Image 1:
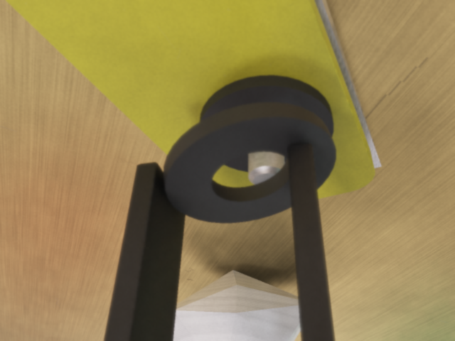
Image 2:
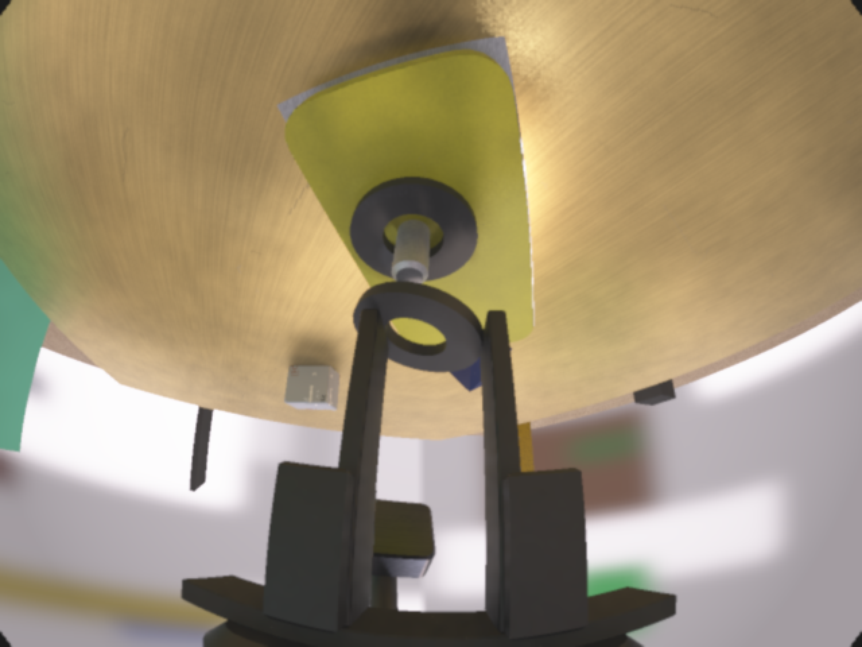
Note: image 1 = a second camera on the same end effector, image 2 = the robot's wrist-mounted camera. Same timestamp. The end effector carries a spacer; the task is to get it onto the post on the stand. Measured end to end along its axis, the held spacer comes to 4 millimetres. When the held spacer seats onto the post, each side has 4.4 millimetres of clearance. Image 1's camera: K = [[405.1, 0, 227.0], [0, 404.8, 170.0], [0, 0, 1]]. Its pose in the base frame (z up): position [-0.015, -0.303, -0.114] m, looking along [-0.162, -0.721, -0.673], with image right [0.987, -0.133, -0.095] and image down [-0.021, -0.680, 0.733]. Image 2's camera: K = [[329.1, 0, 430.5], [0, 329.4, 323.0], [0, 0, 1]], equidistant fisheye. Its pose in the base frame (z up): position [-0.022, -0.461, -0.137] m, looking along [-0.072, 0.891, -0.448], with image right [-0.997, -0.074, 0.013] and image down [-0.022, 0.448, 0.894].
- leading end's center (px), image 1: [248, 163]
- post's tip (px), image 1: [266, 180]
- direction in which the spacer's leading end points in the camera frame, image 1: [-0.19, -0.79, 0.59]
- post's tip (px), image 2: [409, 277]
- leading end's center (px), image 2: [419, 326]
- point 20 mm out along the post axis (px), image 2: [404, 339]
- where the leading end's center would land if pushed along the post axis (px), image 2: [419, 312]
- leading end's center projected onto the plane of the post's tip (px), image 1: [247, 145]
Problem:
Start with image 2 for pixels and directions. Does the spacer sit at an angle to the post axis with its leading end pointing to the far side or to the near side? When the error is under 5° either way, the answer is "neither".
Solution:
neither
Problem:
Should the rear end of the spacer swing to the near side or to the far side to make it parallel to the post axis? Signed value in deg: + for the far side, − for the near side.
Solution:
0
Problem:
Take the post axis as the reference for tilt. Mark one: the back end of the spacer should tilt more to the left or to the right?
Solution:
right
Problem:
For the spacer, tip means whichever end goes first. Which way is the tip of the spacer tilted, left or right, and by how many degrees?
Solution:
Right, 12 degrees
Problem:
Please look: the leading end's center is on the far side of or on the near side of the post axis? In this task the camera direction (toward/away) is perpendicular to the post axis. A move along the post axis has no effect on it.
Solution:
far side
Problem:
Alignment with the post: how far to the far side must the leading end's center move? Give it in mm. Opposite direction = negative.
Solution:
-15.8
